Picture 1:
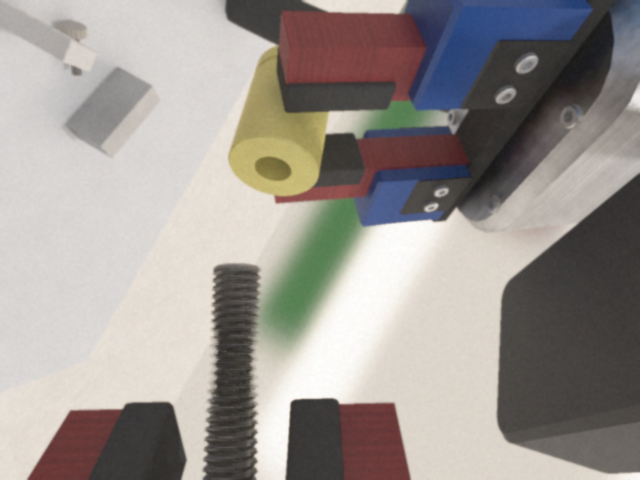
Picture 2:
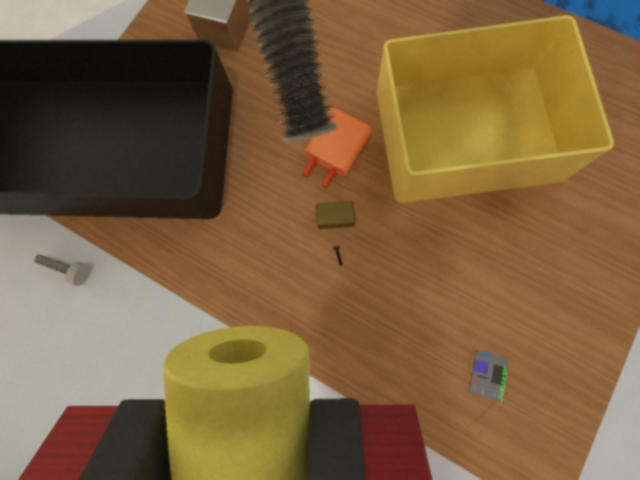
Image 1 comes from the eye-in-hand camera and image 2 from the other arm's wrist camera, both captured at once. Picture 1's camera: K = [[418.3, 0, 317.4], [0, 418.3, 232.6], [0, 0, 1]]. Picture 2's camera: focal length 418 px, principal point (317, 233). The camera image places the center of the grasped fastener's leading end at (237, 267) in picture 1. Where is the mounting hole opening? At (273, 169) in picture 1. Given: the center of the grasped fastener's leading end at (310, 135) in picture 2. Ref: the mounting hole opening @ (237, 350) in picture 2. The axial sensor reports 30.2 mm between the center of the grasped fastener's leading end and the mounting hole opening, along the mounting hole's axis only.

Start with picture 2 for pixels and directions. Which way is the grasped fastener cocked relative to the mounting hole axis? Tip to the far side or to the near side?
far side
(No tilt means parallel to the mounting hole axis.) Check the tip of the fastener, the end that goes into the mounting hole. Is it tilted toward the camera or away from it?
Away from it
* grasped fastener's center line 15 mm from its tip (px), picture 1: (234, 363)
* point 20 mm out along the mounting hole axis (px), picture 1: (254, 246)
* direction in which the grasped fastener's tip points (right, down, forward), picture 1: [-0.02, -0.96, 0.29]
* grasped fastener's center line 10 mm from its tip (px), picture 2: (291, 57)
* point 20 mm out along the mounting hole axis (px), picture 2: (231, 212)
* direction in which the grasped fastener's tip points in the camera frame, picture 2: [0.24, 0.92, 0.31]
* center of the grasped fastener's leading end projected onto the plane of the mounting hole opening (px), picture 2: (314, 347)
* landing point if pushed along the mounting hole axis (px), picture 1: (271, 133)
